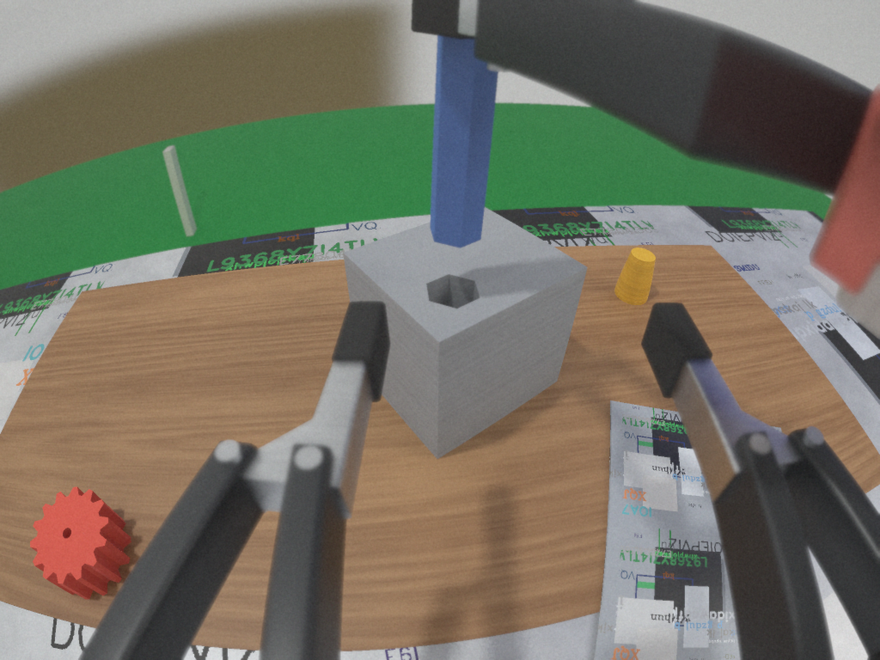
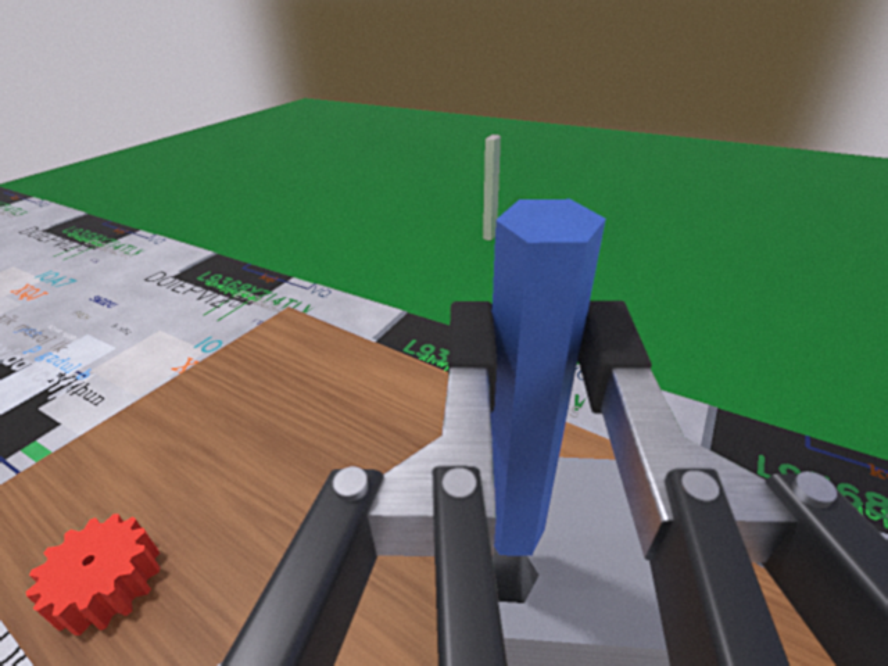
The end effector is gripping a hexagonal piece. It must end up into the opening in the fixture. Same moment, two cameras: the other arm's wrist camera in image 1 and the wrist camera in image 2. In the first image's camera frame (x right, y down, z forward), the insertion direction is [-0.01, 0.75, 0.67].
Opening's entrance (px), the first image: (452, 290)
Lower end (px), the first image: (455, 233)
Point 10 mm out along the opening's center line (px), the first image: (453, 269)
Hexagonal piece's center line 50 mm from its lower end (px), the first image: (464, 97)
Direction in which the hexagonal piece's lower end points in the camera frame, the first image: [-0.04, 0.72, 0.69]
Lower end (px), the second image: (513, 529)
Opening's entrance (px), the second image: (506, 572)
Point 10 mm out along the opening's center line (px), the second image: (507, 557)
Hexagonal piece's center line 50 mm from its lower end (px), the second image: (526, 424)
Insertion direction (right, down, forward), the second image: [0.03, 0.80, 0.59]
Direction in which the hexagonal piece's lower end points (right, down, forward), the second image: [0.03, 0.78, 0.63]
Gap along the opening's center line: 24.3 mm
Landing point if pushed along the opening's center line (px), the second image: (509, 569)
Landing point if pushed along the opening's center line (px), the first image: (453, 287)
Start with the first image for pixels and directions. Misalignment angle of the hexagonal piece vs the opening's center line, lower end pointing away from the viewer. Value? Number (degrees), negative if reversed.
1.9
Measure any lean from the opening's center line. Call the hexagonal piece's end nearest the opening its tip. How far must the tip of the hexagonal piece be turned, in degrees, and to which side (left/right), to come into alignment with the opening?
1.8 degrees, right
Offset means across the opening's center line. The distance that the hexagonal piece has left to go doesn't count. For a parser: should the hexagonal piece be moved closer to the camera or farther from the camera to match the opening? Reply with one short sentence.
It should be moved closer to the camera.
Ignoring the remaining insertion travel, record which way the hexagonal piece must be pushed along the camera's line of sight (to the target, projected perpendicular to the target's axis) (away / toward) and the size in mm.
Toward, 1.9 mm
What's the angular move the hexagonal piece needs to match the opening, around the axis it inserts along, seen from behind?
2.7 degrees clockwise
